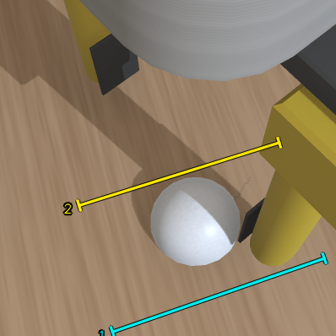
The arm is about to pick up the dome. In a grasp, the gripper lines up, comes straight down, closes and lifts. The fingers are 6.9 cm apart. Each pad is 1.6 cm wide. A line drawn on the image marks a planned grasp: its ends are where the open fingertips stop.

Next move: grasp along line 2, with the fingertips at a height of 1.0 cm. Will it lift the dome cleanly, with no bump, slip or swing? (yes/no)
no
